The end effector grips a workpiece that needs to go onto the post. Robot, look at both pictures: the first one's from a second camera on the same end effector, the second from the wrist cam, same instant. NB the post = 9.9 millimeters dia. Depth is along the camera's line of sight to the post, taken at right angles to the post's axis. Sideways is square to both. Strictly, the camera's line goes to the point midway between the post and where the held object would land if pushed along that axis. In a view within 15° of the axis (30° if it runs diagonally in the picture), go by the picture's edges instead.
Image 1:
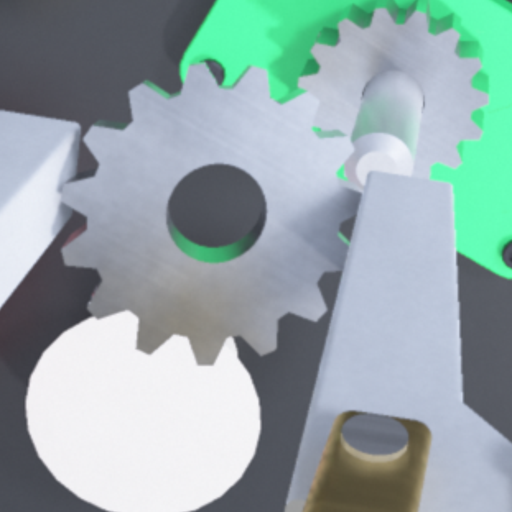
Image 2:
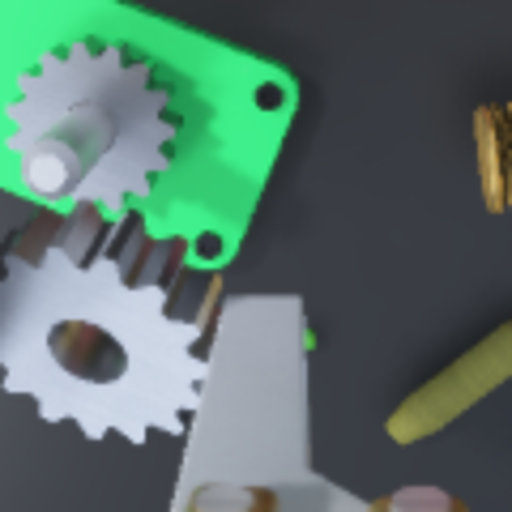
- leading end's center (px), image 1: (215, 201)
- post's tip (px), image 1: (377, 170)
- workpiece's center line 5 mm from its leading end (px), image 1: (216, 207)
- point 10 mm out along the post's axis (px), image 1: (370, 201)
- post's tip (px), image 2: (47, 173)
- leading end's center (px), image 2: (113, 301)
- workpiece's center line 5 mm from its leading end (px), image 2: (99, 327)
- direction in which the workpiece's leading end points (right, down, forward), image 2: [0.18, -0.51, 0.84]
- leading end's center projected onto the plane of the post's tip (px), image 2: (154, 221)
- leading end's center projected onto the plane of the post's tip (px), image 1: (267, 101)

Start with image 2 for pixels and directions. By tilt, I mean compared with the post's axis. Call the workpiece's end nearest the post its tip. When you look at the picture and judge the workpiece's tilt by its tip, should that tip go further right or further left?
The tip should go further left.

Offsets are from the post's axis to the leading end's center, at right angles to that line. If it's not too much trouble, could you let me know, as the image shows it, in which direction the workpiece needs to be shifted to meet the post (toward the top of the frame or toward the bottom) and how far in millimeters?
Toward the top of the frame, 7.6 mm

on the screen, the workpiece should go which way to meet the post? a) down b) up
b

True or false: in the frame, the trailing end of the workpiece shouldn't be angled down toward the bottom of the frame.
True

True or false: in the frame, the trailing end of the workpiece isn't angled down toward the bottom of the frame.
False

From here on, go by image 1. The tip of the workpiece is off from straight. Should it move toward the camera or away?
toward

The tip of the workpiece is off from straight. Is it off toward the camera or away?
away

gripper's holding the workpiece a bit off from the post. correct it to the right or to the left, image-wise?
to the right

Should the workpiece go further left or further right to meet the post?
right
